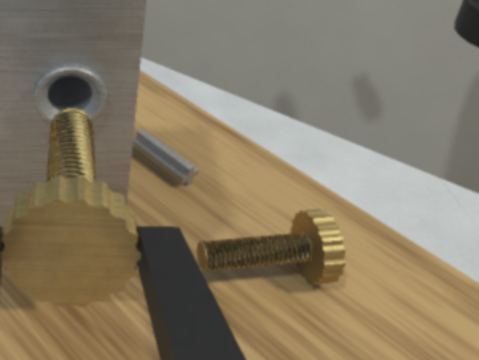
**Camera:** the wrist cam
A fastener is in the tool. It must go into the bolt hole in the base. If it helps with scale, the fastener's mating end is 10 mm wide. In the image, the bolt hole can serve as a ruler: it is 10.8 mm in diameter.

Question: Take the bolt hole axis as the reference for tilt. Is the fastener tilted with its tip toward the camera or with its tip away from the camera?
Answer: It's tilted 7° with its tip away from the camera.

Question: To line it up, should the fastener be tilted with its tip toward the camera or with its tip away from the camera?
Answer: Tilt it 7° with its tip toward the camera.

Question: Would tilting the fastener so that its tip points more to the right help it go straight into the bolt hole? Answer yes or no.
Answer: no

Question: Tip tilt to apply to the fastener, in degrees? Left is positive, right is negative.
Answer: +2°

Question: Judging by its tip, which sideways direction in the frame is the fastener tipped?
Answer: Right
